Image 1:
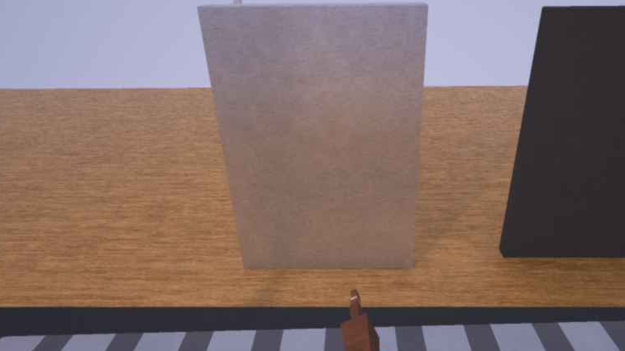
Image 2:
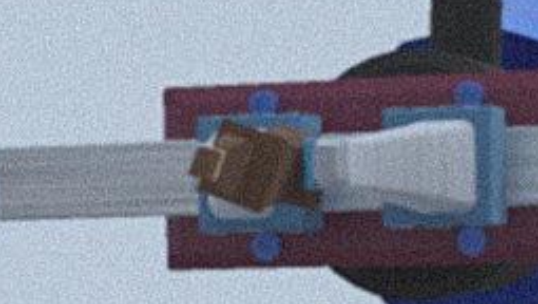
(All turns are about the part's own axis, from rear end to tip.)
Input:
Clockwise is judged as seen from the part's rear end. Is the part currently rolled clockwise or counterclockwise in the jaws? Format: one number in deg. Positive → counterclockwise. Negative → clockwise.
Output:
+22
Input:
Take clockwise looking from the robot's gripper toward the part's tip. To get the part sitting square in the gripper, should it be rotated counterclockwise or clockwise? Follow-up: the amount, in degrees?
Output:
clockwise, 22°
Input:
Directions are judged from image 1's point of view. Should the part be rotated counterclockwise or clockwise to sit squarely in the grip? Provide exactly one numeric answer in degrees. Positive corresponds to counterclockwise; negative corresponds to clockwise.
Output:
-22
